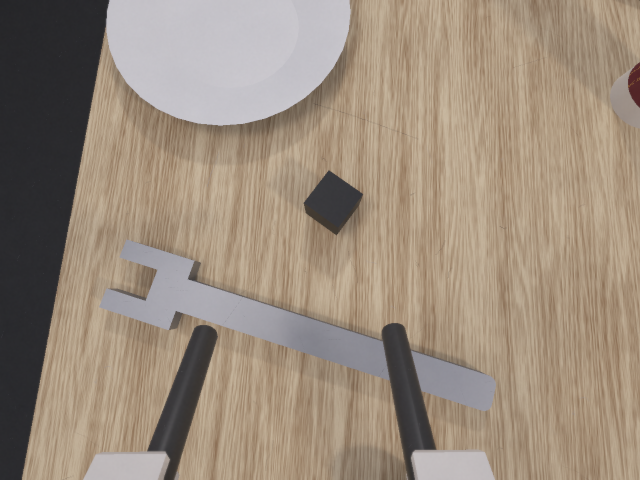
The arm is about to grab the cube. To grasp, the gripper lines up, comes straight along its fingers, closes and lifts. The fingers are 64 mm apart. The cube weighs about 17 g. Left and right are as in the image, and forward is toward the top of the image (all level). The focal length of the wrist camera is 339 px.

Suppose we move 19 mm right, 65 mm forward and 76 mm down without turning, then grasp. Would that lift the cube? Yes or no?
No

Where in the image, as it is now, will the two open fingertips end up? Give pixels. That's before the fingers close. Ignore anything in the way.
(289, 215) and (389, 214)

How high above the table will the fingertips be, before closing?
20 mm
